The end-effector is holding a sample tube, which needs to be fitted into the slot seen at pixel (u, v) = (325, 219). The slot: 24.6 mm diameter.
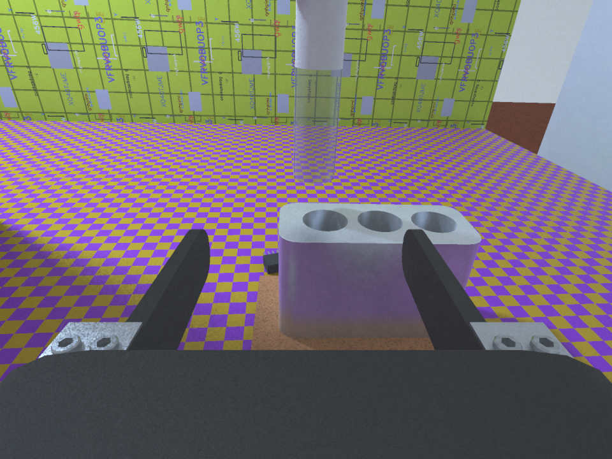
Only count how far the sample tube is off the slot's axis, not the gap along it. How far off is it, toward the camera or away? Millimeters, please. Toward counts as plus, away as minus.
-11.7 mm

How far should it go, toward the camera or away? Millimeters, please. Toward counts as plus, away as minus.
+11.7 mm

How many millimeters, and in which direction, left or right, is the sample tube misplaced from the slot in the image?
7.6 mm, left

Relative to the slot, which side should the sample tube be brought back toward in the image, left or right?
Right
